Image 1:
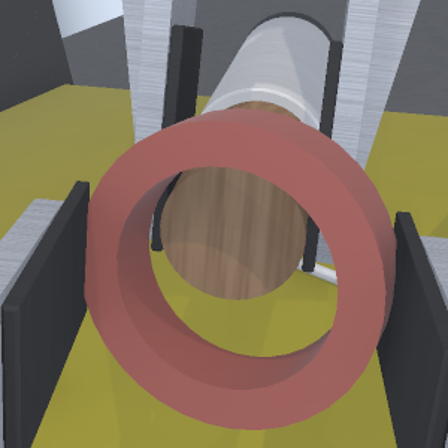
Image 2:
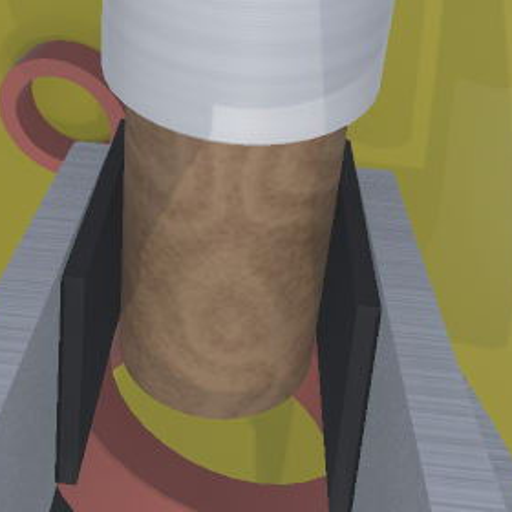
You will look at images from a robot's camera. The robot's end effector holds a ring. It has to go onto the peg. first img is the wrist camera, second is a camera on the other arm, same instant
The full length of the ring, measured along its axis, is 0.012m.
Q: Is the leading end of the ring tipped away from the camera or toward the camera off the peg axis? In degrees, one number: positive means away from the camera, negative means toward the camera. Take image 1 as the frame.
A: 3.0
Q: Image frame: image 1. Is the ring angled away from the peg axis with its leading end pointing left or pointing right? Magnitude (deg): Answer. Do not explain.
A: Right, 13.1°
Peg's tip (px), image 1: (231, 234)
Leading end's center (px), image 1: (247, 256)
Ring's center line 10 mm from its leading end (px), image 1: (226, 276)
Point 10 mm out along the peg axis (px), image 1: (223, 259)
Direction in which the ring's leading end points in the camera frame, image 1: [0.37, -0.22, 0.90]
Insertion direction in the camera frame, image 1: [0.17, -0.34, 0.92]
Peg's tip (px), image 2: (215, 342)
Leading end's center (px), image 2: (238, 375)
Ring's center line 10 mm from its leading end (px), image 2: (217, 428)
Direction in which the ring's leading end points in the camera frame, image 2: [0.27, -0.86, -0.43]
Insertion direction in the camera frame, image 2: [0.05, -0.86, -0.51]
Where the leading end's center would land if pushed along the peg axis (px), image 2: (242, 342)
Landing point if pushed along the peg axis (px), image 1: (251, 240)
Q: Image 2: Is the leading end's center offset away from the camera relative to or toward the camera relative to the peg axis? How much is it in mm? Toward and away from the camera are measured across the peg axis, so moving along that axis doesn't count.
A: Away, 0.7 mm
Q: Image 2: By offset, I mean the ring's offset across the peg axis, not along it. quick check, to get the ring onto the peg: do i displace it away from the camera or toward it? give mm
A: toward the camera, 0.7 mm
